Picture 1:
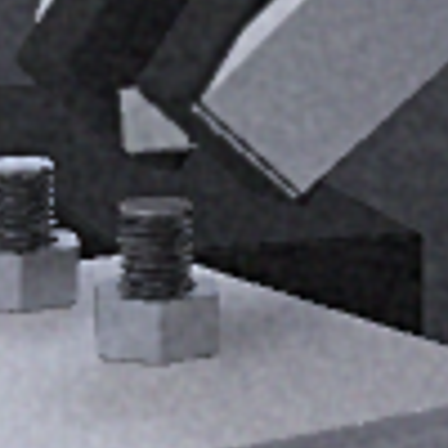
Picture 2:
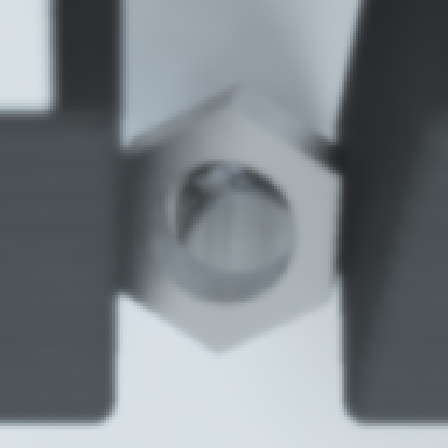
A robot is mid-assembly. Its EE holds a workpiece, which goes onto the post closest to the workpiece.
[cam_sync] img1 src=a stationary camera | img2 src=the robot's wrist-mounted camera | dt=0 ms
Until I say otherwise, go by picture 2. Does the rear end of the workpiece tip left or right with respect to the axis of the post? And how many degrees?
left, 9°

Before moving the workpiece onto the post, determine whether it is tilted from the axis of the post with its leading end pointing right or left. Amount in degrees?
right, 9°

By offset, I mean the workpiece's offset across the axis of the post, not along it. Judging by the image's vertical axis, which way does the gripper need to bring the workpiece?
Down

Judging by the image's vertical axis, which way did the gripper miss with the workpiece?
Up
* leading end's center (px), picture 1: (185, 145)
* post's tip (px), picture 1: (155, 203)
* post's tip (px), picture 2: (246, 253)
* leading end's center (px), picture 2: (236, 203)
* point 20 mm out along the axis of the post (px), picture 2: (274, 387)
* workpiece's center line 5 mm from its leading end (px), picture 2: (223, 233)
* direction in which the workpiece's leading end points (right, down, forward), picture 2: [0.16, -0.43, 0.89]
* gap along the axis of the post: 4.2 mm
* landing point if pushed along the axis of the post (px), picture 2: (231, 181)
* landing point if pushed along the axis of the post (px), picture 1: (185, 196)

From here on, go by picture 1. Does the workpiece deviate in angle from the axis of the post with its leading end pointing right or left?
right

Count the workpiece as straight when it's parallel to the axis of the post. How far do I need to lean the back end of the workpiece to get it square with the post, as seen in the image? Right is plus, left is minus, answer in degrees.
6°
